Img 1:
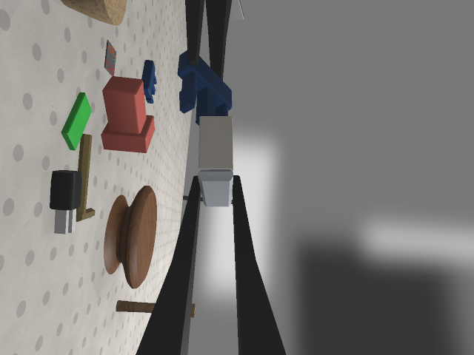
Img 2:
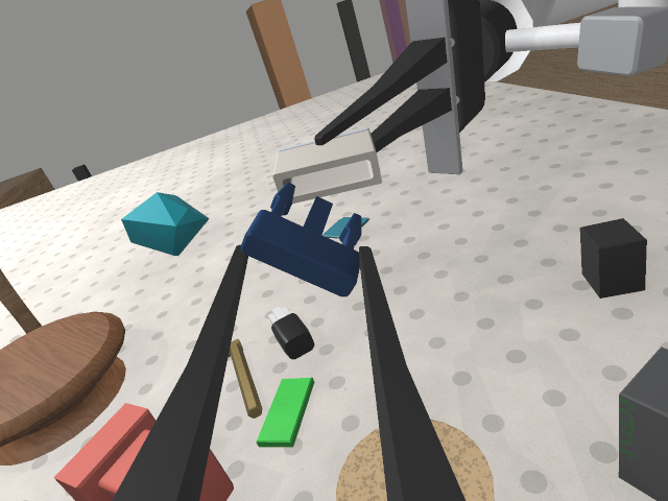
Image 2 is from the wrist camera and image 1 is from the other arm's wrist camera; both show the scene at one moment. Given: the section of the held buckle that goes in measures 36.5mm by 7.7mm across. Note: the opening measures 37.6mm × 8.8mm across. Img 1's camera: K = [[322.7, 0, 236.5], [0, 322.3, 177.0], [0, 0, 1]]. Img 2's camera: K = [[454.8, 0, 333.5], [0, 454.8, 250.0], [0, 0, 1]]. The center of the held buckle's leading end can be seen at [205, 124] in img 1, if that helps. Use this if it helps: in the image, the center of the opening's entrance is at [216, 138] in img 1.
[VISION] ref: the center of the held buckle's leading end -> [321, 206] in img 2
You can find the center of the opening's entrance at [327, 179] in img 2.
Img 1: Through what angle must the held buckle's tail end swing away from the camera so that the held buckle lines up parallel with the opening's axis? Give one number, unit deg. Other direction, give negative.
-12

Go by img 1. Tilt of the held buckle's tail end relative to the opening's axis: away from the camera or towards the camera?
away

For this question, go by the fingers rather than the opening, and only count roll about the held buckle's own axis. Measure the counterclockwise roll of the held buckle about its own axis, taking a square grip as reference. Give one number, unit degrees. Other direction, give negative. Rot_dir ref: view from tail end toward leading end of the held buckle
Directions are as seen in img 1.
-21

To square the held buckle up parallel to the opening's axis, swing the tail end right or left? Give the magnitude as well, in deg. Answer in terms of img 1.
0 degrees

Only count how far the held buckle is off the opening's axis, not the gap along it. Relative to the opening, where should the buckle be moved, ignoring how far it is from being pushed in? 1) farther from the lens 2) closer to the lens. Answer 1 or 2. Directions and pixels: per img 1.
2

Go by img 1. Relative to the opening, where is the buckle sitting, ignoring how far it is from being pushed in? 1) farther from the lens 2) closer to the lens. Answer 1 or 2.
1

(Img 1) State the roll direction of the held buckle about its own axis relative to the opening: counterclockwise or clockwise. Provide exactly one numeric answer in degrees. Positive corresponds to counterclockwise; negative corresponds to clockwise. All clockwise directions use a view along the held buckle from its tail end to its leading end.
-37

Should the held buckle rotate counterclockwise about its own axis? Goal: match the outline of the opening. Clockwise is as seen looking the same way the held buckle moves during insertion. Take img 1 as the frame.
yes
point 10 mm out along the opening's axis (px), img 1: [216, 121]
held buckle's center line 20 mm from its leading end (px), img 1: [206, 98]
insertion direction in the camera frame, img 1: [0.02, 0.94, -0.35]
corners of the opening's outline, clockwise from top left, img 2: [281, 179], [369, 159], [373, 178], [287, 198]
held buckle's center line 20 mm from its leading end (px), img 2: [311, 233]
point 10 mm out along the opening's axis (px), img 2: [328, 189]
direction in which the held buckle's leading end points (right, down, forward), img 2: [0.17, -0.58, 0.80]
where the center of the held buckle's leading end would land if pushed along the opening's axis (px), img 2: [321, 194]
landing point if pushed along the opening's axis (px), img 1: [205, 142]

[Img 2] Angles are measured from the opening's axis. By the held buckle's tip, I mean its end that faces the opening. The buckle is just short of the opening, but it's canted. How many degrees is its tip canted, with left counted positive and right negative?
-12°

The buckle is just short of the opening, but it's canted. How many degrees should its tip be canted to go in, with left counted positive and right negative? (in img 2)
+12°
